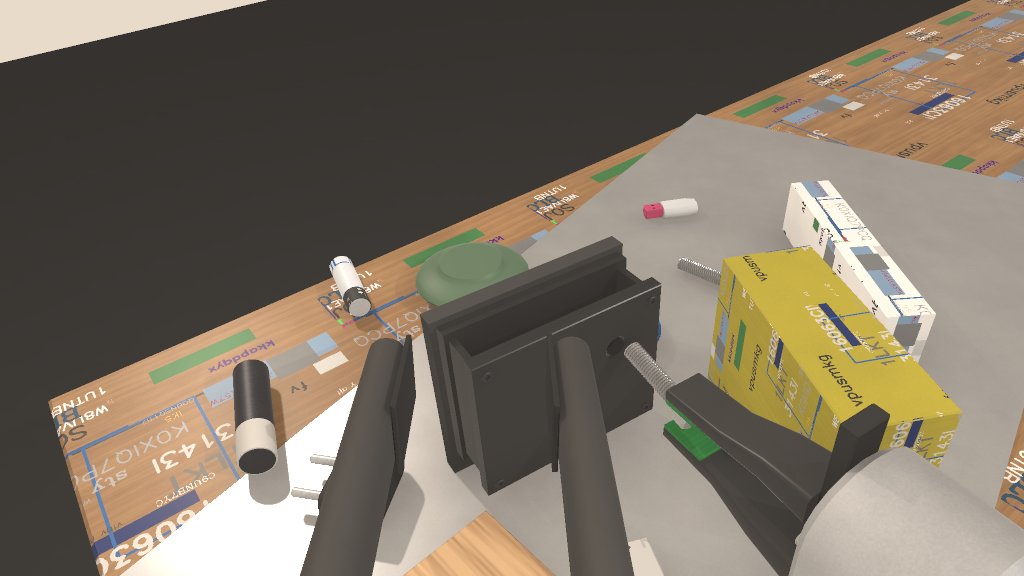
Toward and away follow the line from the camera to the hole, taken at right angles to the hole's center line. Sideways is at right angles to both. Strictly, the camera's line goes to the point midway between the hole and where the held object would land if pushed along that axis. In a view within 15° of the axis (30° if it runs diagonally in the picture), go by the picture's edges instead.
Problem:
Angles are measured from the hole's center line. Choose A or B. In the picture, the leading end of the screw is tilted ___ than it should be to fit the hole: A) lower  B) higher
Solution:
B

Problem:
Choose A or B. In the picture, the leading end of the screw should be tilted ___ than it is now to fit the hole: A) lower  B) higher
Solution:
A

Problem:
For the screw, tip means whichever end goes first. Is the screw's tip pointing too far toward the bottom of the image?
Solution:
No

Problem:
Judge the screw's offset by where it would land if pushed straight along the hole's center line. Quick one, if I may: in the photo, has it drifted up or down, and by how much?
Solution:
Up, 3.6 mm

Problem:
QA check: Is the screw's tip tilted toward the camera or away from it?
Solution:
The tip is tilted 9.8° toward the camera.

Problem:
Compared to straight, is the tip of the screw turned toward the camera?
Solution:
Yes

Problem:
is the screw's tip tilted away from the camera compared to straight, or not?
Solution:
no

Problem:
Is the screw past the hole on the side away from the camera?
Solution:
Yes

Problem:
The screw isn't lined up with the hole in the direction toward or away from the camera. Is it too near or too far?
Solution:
Too far
